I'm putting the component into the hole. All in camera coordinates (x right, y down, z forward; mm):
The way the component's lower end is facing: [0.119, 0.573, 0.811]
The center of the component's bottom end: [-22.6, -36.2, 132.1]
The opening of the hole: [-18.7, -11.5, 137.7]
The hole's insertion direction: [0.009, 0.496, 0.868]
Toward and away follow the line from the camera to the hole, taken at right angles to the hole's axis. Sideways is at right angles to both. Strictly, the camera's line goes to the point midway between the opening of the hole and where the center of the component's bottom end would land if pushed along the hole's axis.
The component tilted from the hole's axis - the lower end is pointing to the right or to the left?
right

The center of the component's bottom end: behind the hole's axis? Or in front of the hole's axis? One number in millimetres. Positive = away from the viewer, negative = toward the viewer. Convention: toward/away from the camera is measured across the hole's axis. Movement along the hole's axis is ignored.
+19

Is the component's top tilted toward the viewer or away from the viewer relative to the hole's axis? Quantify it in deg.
6.9° away
